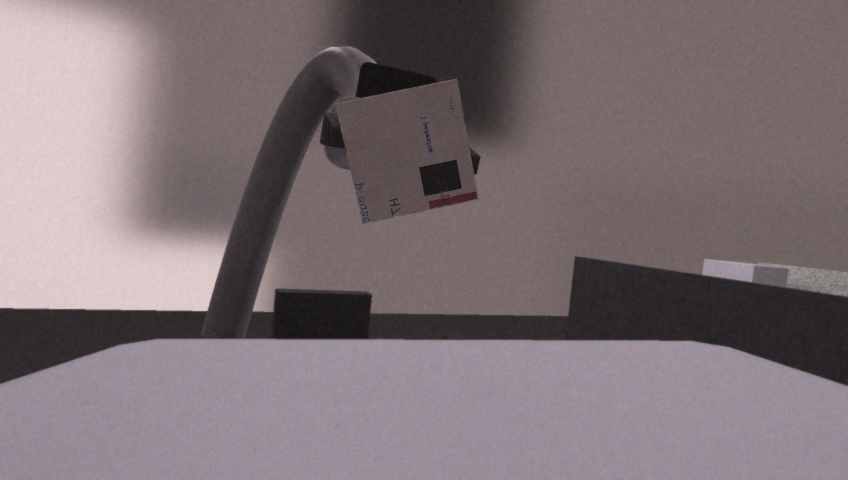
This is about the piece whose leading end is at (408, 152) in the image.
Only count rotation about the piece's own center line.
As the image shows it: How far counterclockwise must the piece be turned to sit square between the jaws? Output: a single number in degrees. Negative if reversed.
-23

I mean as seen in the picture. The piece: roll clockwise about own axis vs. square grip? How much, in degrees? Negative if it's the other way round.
-23

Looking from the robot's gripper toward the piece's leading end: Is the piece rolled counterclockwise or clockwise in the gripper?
clockwise

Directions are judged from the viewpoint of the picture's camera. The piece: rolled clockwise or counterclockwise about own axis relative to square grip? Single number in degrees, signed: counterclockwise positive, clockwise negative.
23
